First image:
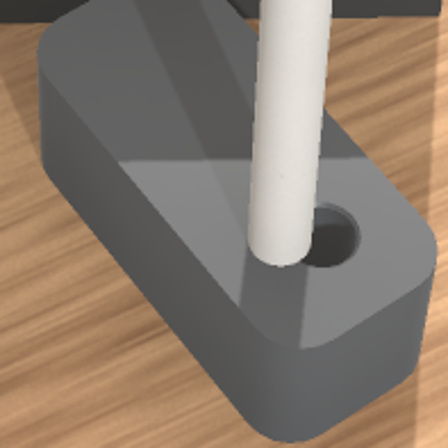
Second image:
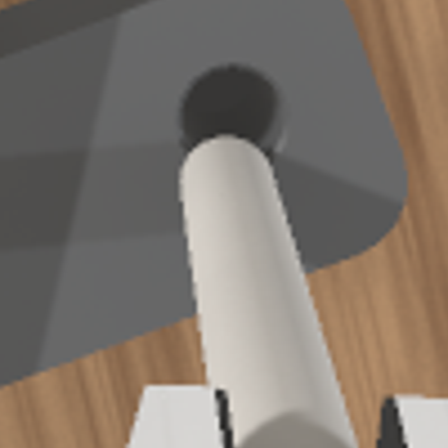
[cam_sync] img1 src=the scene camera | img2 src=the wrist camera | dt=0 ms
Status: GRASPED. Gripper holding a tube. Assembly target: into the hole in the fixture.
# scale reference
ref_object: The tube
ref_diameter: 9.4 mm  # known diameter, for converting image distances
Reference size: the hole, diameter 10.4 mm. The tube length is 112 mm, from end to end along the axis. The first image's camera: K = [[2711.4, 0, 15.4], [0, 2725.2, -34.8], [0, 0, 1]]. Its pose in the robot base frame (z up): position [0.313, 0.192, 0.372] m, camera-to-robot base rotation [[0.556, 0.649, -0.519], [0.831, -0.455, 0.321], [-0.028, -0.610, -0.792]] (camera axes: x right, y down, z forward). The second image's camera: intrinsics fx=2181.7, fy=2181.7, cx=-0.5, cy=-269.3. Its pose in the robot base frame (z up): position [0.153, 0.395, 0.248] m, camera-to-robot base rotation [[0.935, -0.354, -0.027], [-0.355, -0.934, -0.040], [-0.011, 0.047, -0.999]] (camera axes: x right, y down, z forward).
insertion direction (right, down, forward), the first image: [0.03, 0.61, 0.79]
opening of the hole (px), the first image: [321, 235]
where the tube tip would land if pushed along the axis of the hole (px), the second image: [226, 181]
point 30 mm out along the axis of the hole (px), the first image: [334, 120]
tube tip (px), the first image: [279, 239]
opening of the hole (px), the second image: [233, 120]
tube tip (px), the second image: [226, 182]
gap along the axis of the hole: 0.3 mm
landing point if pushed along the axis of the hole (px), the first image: [279, 240]
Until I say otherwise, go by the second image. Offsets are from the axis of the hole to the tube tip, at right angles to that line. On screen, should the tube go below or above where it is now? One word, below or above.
above
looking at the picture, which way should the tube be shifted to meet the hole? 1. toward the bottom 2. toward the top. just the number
2
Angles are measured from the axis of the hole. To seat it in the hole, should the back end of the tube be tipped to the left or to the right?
right
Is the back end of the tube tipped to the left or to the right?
left
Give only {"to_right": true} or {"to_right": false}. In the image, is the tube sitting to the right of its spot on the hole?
{"to_right": false}
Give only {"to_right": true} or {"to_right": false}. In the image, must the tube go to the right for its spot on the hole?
{"to_right": true}
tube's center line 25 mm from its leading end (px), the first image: [286, 139]
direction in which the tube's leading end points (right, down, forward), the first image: [0.03, 0.64, 0.77]
